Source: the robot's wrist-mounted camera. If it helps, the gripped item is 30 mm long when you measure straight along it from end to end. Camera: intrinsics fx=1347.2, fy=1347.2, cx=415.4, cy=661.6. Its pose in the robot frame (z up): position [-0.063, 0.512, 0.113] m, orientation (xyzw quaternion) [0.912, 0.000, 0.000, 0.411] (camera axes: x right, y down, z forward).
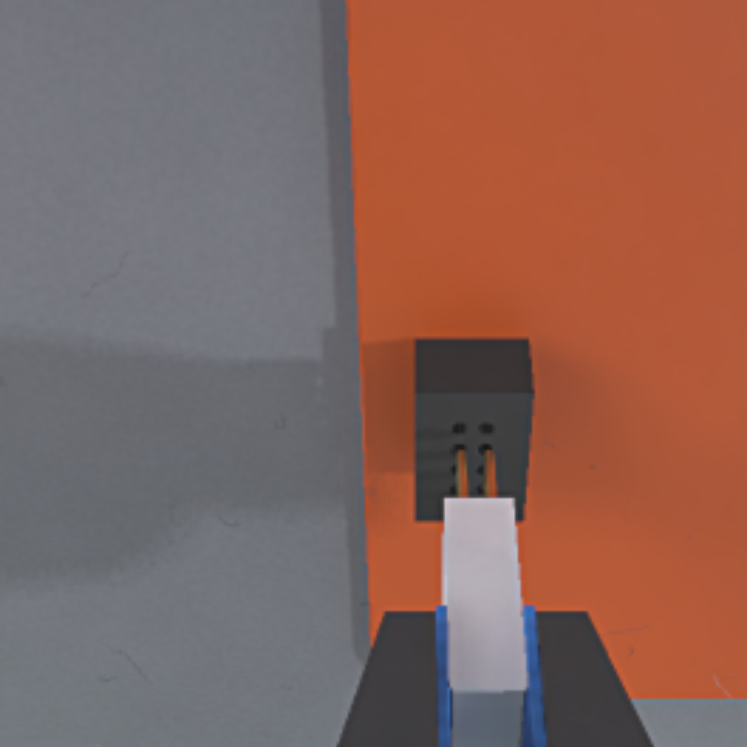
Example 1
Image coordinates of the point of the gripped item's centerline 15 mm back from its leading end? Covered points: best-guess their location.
(479, 599)
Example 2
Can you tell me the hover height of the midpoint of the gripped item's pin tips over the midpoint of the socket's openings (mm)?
4
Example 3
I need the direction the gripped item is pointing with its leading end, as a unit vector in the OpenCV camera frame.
[0.00, -0.75, 0.66]
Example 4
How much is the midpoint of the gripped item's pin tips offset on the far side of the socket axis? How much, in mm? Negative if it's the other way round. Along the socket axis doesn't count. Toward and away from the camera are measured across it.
0
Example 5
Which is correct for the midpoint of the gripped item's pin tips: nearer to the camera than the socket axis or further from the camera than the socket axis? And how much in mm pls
0 mm
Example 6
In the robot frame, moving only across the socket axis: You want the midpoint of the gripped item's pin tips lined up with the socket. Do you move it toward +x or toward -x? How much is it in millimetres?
0 mm
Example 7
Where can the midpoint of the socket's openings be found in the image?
(471, 461)
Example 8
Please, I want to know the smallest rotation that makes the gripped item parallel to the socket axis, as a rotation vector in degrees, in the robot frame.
[0, 0, 0]
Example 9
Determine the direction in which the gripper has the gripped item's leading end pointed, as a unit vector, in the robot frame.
[0.00, 0.00, -1.00]
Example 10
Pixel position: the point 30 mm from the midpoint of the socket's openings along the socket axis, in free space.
(481, 699)
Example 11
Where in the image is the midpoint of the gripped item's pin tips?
(473, 485)
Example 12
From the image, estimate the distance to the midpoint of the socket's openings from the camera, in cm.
13.2 cm
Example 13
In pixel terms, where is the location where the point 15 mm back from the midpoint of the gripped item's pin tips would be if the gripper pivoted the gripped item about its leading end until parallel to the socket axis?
(478, 599)
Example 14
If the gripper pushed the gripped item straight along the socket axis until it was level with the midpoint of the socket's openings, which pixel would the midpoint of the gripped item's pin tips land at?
(472, 460)
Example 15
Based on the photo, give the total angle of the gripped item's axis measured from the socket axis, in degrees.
0
